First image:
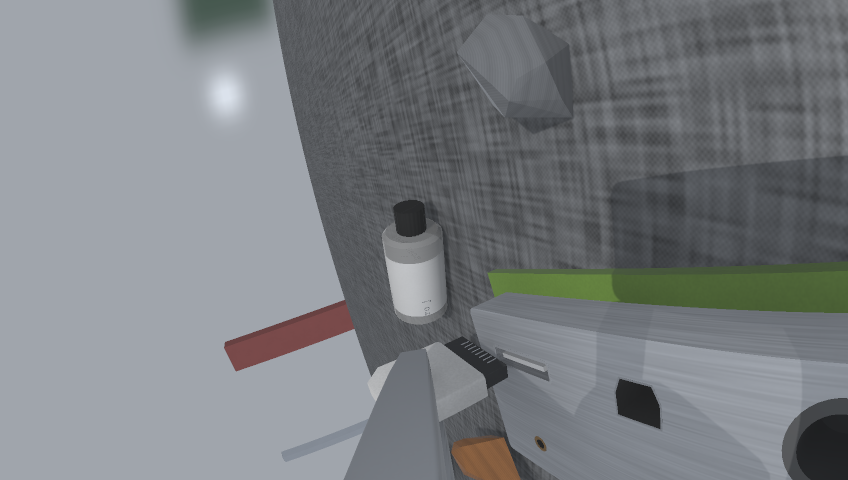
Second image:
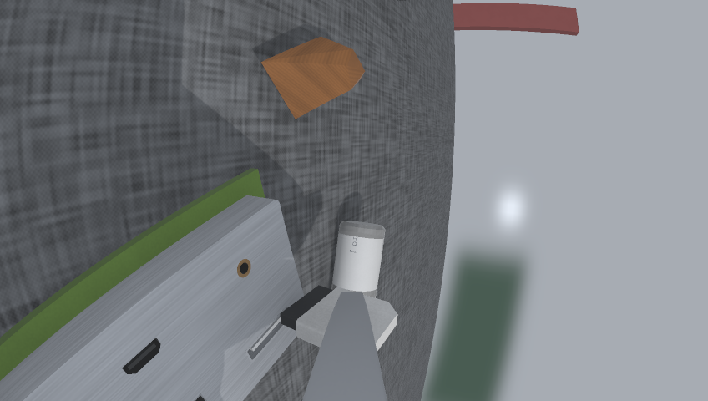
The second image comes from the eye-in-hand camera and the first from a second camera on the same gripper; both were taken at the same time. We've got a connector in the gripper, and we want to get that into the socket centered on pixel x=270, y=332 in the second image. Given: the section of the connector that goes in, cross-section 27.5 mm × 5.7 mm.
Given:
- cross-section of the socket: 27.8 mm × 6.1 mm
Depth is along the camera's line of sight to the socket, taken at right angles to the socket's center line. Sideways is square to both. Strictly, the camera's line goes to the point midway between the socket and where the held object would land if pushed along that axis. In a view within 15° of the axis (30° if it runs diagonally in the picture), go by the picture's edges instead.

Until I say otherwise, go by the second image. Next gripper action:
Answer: Swing the connector's tail end 2° toward the top of the picture, pivoting on its leading end. Roll it 13° counterclockwise, as seen from its tail end. Shift the connector 16.5 mm toward the bottom of the picture and 9.8 mm to the near side. Then slide it straight in.
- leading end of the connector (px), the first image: [483, 355]
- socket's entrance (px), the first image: [520, 362]
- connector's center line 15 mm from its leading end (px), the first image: [448, 373]
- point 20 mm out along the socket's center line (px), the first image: [466, 392]
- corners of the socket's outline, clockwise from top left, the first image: [494, 346], [545, 364], [550, 381], [498, 361]
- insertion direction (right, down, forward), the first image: [0.88, -0.30, 0.36]
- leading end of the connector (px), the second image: [300, 303]
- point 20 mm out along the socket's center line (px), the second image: [311, 349]
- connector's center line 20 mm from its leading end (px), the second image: [339, 318]
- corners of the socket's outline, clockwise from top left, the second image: [288, 305], [291, 315], [252, 360], [246, 351]
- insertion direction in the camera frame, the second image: [-0.89, -0.11, 0.45]
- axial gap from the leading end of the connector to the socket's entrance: 2.4 mm
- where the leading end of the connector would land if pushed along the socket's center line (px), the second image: [296, 301]
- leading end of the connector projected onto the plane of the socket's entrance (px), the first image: [489, 352]
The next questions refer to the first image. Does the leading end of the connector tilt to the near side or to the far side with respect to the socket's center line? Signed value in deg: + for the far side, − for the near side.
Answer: 2
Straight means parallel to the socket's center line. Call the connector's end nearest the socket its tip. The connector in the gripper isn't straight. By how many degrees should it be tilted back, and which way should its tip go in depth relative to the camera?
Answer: 2°, tip toward the camera
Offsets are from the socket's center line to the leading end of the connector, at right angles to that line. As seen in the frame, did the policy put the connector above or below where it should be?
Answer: Above
